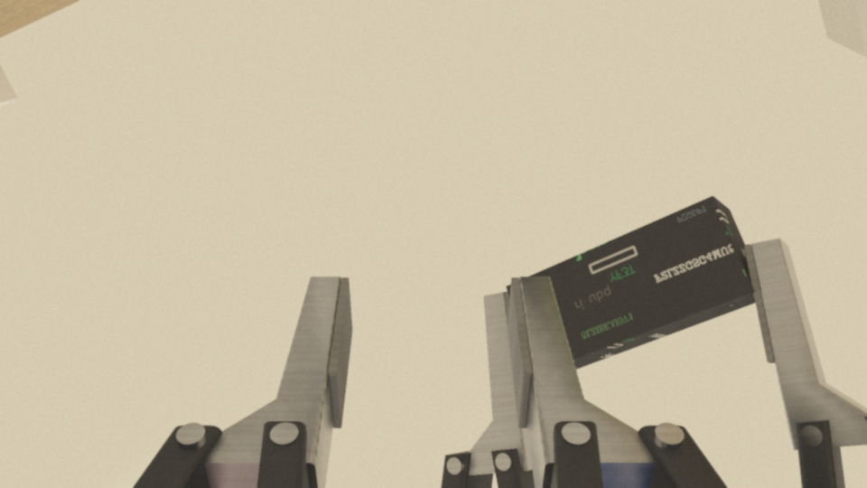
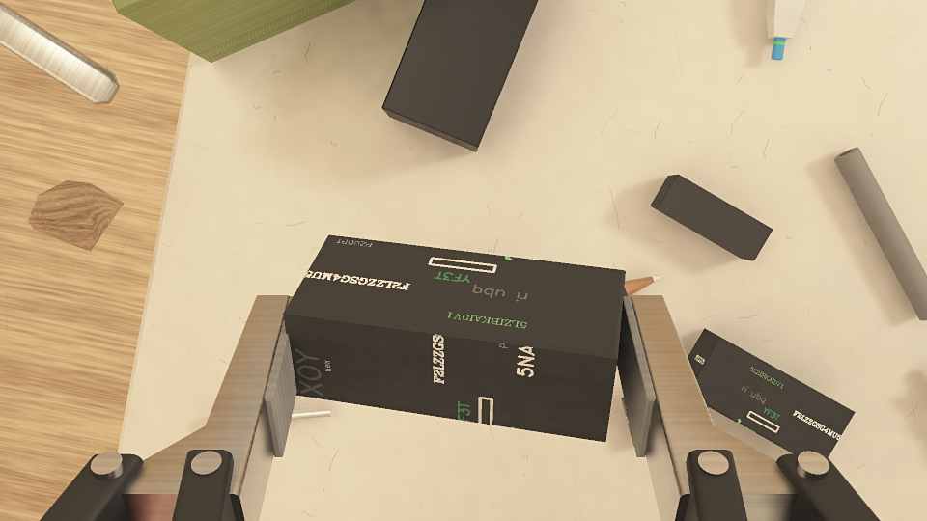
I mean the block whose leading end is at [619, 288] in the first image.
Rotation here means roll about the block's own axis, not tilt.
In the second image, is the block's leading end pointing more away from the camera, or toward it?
Away
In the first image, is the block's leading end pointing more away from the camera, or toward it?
Toward
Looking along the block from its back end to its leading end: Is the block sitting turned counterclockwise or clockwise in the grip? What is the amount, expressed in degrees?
Clockwise, 12°
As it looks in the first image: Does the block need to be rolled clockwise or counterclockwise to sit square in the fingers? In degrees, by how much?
Clockwise, 12°
